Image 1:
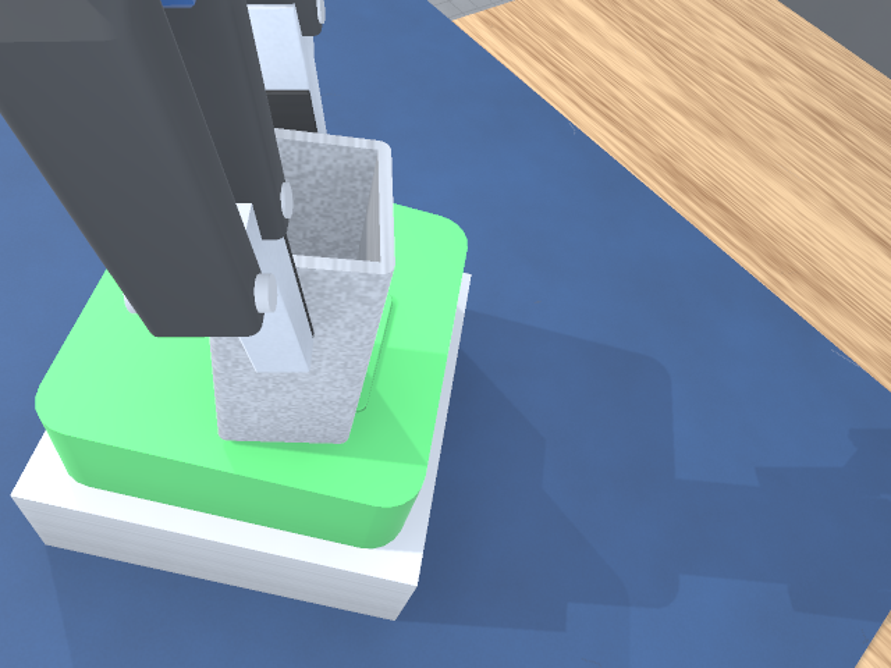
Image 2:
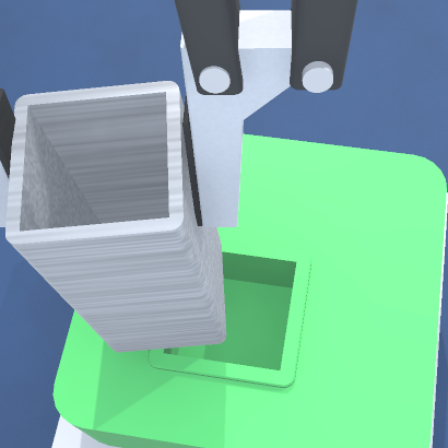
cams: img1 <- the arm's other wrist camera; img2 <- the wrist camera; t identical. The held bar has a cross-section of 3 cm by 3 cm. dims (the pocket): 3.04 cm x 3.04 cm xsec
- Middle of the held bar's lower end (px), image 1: (287, 384)
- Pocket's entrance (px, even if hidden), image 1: (308, 331)
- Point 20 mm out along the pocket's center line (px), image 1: (313, 284)
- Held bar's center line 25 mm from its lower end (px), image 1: (292, 330)
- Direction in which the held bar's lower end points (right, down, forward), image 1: [-0.22, 0.52, 0.82]
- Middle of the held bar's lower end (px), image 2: (167, 293)
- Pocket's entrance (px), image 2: (231, 306)
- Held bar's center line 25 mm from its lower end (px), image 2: (147, 256)
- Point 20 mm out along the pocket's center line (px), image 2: (226, 278)
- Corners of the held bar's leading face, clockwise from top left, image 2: (112, 246), (221, 237), (226, 343), (111, 353)
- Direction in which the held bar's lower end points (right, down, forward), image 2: [0.06, 0.37, 0.93]
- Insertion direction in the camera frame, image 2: [0.02, 0.38, 0.93]
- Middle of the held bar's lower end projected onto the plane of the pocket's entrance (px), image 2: (168, 294)
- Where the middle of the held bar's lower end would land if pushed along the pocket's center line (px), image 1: (287, 386)

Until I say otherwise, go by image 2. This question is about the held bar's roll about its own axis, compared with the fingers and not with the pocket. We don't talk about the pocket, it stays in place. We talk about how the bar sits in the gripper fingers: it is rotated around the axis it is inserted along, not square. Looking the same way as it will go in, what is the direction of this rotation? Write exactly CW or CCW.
CCW

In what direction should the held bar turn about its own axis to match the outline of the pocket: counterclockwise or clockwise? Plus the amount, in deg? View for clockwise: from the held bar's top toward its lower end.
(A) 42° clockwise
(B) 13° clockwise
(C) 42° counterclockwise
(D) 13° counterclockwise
B

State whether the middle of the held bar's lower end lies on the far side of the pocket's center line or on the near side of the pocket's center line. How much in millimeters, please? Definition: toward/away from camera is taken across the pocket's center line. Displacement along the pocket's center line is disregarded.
8 mm to the far side

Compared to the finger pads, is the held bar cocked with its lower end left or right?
Right

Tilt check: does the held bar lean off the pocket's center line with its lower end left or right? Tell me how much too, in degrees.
2° right

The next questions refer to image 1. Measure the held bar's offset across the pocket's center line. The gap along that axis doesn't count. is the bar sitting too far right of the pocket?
no
